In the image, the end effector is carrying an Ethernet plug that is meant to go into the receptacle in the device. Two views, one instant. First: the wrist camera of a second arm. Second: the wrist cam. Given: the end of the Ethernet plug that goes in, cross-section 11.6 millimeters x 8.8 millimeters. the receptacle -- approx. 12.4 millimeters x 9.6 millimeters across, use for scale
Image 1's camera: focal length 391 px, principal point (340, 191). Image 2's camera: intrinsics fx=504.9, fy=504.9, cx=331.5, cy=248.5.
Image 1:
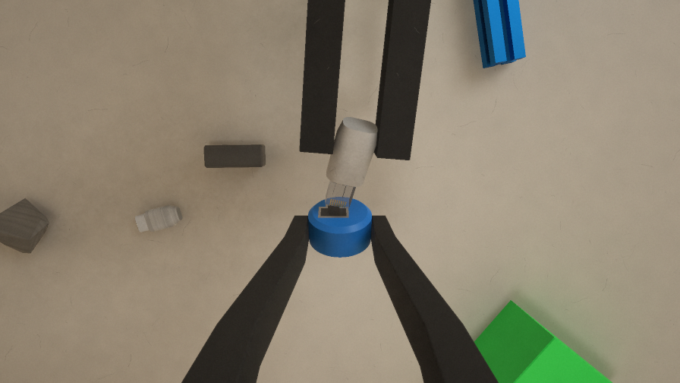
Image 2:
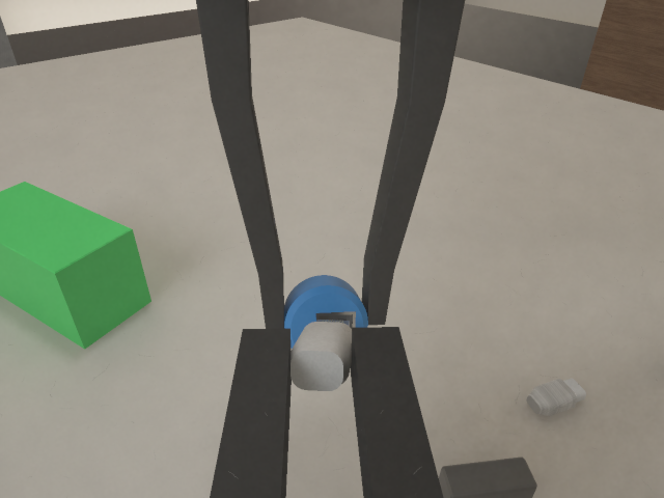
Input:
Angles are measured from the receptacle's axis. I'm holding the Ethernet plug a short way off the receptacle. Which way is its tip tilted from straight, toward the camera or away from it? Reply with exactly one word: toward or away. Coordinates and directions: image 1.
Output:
away

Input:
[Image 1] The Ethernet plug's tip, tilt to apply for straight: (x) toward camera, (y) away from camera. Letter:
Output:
x

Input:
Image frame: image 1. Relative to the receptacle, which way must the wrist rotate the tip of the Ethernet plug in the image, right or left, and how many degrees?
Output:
Right, 14 degrees

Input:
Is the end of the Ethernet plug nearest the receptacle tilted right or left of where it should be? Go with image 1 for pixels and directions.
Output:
left

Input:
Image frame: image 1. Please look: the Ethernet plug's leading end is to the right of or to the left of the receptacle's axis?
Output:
right

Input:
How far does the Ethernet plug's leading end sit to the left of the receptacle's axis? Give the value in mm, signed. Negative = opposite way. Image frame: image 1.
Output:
-2

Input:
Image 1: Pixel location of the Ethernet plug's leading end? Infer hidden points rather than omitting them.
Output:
(337, 202)

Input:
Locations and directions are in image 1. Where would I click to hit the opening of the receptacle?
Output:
(333, 212)

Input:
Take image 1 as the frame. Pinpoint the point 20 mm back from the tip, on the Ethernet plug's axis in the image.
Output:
(347, 168)

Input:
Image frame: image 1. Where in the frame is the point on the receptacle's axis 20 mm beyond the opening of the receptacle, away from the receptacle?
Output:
(333, 175)

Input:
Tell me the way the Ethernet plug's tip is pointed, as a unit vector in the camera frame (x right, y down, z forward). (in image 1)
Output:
[-0.24, 0.78, 0.57]

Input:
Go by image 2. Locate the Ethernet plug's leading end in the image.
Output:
(333, 328)

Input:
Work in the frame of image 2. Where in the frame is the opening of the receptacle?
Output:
(335, 324)

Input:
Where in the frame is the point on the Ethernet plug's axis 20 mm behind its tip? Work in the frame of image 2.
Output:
(326, 346)

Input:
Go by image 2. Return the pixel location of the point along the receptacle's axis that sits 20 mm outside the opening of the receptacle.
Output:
(343, 346)

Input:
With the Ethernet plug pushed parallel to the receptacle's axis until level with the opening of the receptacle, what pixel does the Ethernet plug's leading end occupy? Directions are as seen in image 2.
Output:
(331, 322)

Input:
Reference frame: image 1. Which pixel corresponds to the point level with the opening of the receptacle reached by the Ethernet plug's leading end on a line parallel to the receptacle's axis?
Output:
(337, 213)
